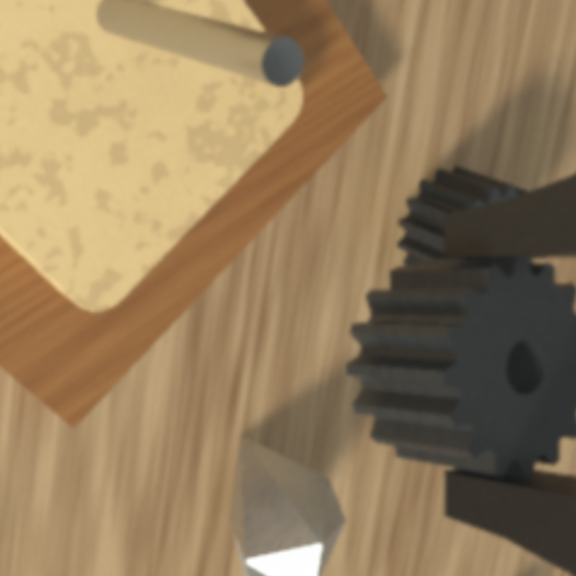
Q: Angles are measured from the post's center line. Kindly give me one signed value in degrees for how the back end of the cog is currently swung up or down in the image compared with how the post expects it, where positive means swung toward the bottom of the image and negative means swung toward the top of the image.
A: -17°

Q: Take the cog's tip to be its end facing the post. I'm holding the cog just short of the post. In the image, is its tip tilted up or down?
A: Down

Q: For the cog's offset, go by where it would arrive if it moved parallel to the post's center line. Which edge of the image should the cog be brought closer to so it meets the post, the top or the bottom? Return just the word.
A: top

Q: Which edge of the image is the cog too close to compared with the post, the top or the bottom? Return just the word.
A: bottom

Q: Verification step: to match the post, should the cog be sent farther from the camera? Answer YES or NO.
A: NO

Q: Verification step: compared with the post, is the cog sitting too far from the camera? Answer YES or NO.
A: YES

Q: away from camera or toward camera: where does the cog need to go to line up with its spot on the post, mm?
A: toward camera, 27.9 mm
